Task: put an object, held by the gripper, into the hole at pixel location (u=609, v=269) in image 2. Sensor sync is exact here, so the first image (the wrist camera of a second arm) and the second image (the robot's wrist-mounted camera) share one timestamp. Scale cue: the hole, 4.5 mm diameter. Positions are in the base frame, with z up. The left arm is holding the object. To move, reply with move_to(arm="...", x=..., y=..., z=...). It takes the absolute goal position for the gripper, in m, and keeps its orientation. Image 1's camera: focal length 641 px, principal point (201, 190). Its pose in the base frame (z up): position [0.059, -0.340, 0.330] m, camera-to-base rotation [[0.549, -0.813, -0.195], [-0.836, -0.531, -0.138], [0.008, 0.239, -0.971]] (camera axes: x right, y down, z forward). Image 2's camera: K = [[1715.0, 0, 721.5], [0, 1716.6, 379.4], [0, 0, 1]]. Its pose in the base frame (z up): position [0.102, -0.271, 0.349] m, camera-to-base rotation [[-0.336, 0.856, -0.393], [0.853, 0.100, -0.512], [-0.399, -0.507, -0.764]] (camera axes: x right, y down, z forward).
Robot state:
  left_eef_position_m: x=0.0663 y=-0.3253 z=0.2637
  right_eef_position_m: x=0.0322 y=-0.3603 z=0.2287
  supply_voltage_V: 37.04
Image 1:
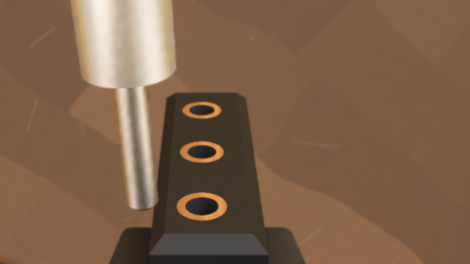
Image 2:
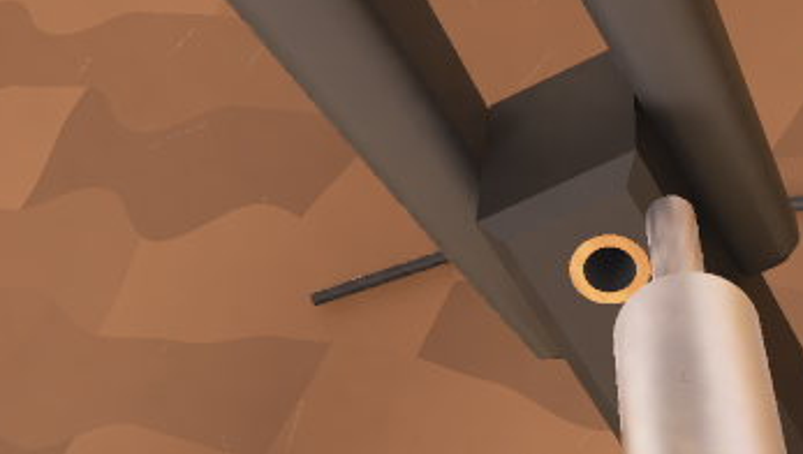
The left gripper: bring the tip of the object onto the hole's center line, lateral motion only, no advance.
move_to(arm="left", x=0.0714, y=-0.3309, z=0.2601)
